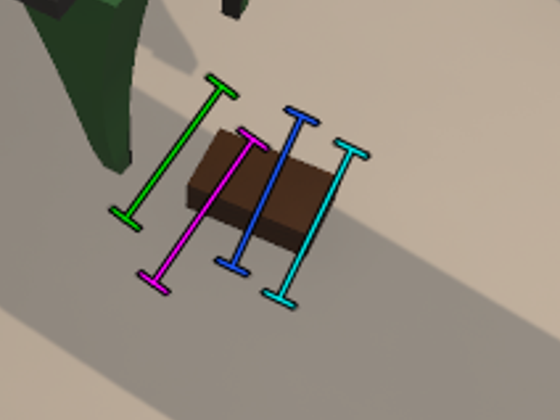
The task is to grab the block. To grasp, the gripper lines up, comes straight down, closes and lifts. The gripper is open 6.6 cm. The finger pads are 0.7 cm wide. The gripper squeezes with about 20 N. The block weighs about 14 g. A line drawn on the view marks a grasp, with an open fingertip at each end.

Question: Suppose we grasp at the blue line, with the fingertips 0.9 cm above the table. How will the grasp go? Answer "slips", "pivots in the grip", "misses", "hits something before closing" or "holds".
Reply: holds
